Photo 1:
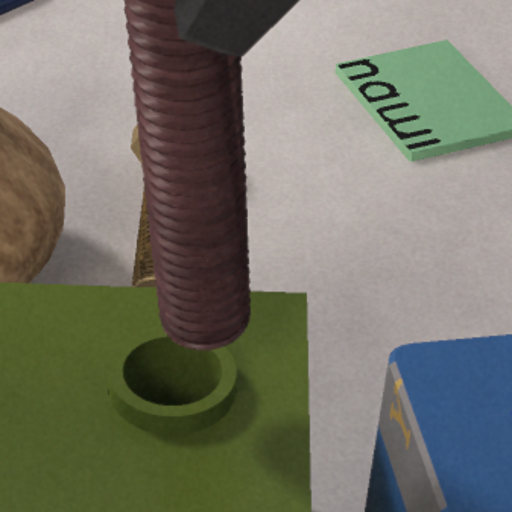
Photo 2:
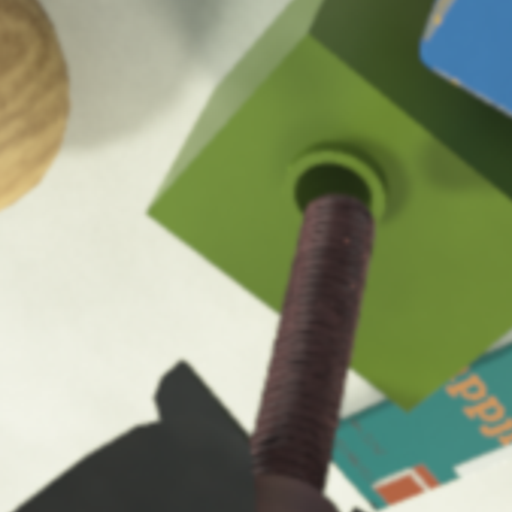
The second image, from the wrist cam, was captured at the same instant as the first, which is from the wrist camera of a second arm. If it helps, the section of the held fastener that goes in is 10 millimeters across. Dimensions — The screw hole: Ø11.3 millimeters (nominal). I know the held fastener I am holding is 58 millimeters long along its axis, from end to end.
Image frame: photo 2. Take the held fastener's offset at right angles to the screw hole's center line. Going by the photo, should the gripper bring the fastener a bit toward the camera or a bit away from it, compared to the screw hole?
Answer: A bit away from the camera, 3.1 mm.
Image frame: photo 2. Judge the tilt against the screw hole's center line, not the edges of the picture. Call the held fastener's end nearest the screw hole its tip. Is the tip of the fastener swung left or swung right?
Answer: It's swung left.
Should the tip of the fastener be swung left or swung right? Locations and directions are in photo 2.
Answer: It should be swung right.
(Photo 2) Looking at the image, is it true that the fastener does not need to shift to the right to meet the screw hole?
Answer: Yes
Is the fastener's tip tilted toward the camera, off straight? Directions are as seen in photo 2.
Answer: Yes.
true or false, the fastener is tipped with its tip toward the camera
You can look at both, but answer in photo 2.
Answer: true
